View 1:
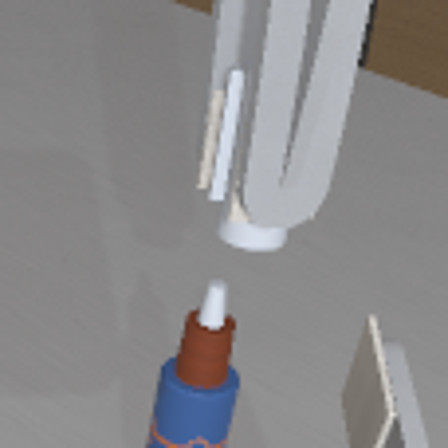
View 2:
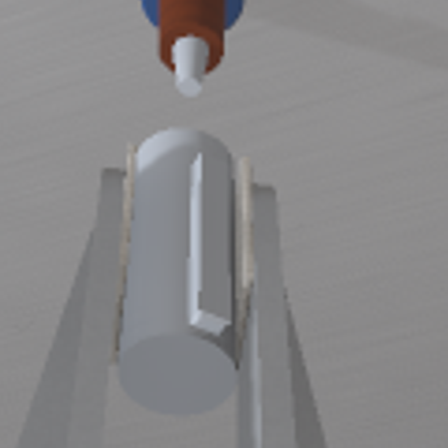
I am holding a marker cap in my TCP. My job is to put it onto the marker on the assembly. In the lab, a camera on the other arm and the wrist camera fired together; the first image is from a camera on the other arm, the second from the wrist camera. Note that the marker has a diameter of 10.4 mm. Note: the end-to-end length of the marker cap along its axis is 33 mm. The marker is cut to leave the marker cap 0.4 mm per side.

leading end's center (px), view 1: [250, 235]
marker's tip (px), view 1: [218, 284]
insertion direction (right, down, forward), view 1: [-0.10, 0.96, 0.26]
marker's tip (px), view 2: [189, 87]
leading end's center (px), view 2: [184, 165]
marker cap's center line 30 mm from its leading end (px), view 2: [177, 356]
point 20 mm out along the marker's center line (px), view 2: [186, 193]
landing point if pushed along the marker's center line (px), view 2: [185, 114]
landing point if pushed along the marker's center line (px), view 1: [241, 282]

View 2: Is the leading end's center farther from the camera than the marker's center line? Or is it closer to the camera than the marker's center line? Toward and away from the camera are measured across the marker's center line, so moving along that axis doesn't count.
farther

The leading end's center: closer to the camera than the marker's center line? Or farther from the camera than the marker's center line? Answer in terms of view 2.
farther

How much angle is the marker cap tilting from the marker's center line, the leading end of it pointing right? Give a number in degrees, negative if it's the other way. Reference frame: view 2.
0

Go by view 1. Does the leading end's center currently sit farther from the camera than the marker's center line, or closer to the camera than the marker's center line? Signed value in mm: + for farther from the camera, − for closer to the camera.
2.3

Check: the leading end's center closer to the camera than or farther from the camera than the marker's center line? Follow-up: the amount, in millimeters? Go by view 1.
farther, 2.3 mm
